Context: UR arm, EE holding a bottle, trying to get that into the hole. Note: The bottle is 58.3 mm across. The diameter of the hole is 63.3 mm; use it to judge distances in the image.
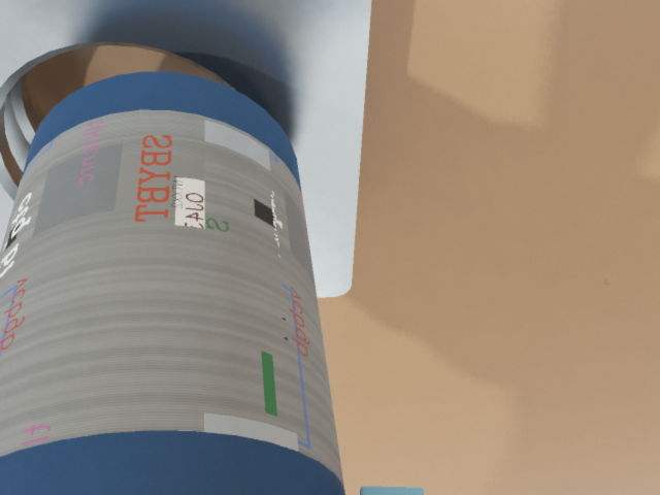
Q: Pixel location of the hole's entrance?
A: (136, 168)
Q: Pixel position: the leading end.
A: (169, 178)
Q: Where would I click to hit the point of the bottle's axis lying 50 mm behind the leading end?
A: (159, 368)
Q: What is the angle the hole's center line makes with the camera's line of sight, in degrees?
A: 42°
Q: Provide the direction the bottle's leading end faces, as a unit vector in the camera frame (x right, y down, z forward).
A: [-0.13, -0.73, 0.67]
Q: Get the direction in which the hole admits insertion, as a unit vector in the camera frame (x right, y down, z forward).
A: [-0.05, -0.73, 0.68]
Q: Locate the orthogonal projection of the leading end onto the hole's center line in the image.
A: (130, 196)
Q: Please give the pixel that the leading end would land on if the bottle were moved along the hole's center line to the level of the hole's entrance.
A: (174, 150)
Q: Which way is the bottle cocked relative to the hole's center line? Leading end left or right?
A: left
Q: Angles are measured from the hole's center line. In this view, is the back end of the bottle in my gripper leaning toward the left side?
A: No
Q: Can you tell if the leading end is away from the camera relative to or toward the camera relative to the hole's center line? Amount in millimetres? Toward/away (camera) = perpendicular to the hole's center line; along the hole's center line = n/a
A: toward, 8.0 mm
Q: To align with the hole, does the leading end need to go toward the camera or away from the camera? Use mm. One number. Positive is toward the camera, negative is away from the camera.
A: -8.0
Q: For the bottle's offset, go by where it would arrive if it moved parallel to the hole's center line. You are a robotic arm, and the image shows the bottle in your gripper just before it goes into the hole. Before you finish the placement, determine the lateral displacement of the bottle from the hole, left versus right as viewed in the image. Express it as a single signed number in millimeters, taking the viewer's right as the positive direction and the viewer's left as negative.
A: +7.7 mm
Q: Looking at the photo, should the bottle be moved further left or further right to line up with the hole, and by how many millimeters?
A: Further left, 7.7 mm
